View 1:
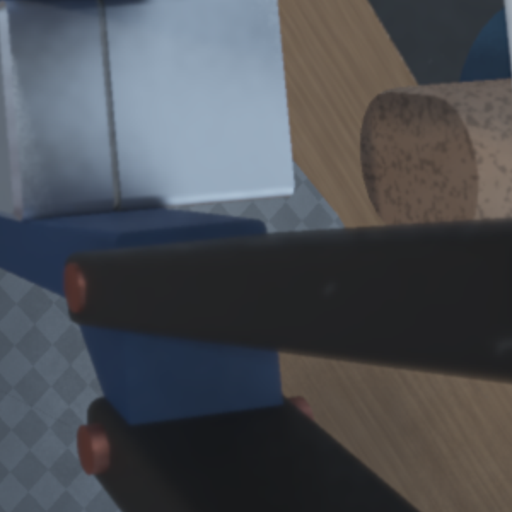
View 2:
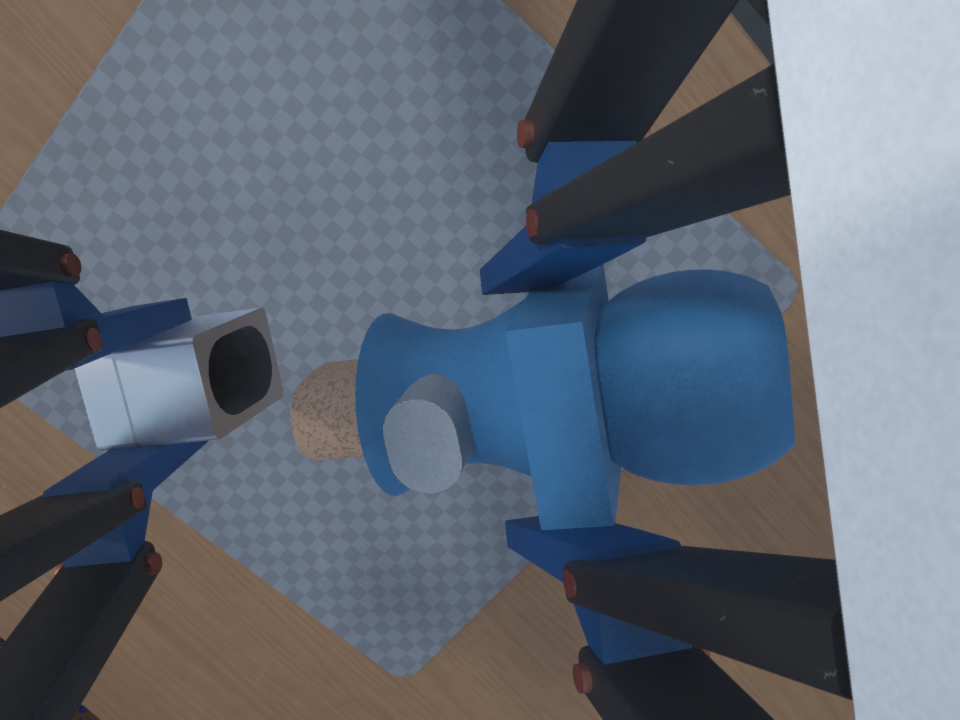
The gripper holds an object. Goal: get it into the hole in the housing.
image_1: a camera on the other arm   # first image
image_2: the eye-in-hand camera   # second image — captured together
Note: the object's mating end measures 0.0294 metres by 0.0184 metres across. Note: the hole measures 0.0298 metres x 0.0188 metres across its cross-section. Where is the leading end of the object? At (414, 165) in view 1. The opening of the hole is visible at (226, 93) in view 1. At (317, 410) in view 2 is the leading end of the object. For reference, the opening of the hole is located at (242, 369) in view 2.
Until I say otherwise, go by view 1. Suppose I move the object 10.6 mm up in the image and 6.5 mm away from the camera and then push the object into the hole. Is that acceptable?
No. Turn the object 3.9° clockwise, as seen from its back end. Then make that move, and push it straight in.
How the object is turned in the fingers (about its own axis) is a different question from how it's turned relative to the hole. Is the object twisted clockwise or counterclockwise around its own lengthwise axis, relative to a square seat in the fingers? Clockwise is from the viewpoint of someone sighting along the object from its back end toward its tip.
Counterclockwise
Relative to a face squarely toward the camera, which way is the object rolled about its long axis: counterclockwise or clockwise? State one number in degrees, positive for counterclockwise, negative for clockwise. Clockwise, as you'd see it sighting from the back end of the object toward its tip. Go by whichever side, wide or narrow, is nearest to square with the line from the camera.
7.6
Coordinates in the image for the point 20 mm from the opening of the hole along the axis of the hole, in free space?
(375, 82)
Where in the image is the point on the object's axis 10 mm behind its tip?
(489, 158)
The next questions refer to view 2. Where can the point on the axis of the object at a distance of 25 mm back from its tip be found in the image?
(420, 400)
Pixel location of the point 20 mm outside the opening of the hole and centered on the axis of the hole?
(318, 360)
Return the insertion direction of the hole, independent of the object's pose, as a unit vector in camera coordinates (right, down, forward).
[-0.96, 0.11, 0.25]
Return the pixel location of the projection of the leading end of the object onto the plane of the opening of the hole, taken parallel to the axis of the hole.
(238, 419)
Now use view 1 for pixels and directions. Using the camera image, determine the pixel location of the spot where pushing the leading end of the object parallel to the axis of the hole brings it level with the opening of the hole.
(255, 179)
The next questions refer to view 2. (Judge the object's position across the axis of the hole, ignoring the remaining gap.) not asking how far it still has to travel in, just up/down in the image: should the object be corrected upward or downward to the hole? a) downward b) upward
b
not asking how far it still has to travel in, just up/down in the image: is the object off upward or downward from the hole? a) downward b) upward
a
